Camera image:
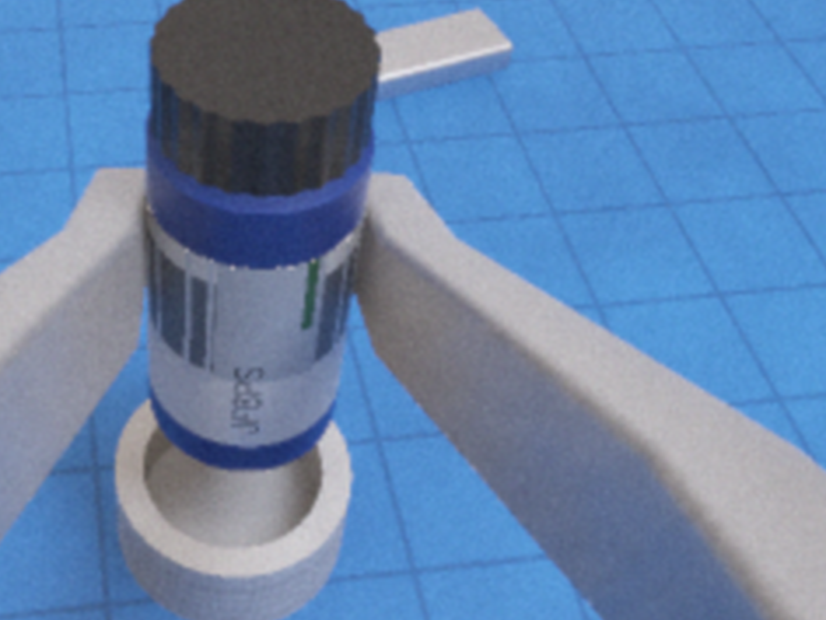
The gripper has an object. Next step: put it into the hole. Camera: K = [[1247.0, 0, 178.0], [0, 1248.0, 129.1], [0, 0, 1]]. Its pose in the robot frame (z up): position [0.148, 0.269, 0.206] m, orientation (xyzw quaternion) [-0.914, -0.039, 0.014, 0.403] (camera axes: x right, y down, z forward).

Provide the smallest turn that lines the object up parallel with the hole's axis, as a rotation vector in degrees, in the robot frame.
[0, 0, 0]
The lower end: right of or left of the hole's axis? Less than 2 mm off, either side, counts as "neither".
neither
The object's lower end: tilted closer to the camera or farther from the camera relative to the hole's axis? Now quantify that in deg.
0.1° closer
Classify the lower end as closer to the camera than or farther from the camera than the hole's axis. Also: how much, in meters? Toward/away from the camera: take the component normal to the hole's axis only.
0.0009 m closer
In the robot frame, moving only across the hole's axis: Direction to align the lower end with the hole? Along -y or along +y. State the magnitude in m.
0.0009 m +y
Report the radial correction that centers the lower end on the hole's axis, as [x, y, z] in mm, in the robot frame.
[-0.8, 0.9, 0.0]
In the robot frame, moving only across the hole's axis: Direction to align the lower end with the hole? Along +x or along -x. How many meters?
0.0008 m -x
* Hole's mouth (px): x=232, y=465
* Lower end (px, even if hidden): x=241, y=397
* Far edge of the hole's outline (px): x=237, y=391
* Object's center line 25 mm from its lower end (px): x=248, y=296
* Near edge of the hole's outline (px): x=227, y=548
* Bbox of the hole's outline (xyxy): [142, 391, 322, 548]
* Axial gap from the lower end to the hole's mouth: 0.0211 m
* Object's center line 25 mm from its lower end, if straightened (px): x=248, y=296
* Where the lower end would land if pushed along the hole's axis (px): x=236, y=470
